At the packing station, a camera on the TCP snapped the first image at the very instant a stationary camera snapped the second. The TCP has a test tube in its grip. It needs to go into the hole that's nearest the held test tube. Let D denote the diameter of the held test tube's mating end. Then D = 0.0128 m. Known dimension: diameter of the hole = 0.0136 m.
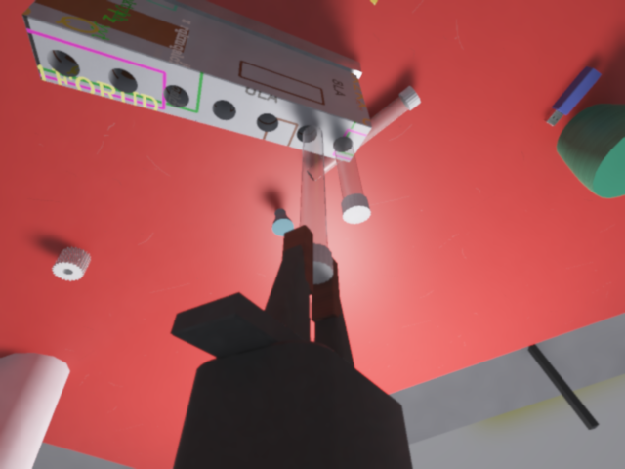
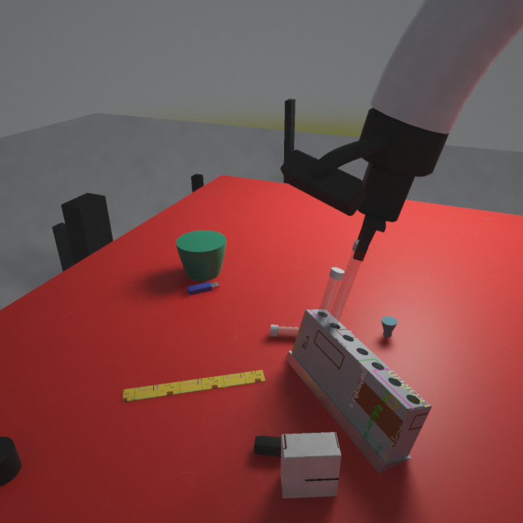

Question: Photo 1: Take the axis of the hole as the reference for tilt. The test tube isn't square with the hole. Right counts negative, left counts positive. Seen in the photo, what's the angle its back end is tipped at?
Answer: 4°
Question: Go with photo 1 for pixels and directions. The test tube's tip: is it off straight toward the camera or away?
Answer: Away, by 9°.
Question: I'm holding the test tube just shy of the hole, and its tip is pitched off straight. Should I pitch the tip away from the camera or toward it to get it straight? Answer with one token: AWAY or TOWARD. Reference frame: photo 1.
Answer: TOWARD
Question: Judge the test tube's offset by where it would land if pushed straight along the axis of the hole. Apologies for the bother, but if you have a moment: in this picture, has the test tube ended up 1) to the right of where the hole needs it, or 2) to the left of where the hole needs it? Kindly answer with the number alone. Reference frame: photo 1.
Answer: 1
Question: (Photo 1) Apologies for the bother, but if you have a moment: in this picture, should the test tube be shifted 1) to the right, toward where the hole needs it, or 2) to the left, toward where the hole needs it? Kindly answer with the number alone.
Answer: 2
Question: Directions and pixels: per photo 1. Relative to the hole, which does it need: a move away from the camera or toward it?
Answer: away
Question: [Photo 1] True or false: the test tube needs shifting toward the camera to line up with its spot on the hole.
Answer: False
